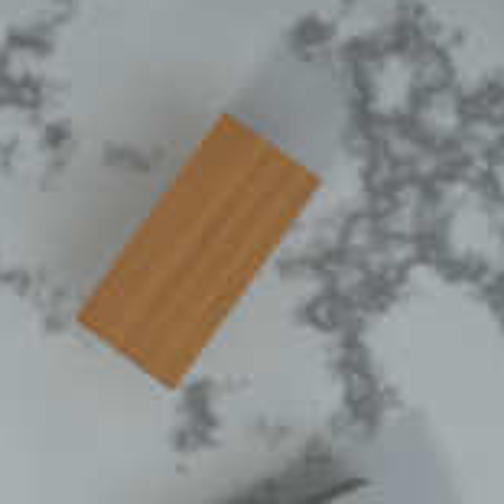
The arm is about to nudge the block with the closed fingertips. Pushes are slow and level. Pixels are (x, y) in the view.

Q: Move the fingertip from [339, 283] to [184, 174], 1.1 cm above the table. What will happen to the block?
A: It slides, and turns counterclockwise by about 55° (seen from above).
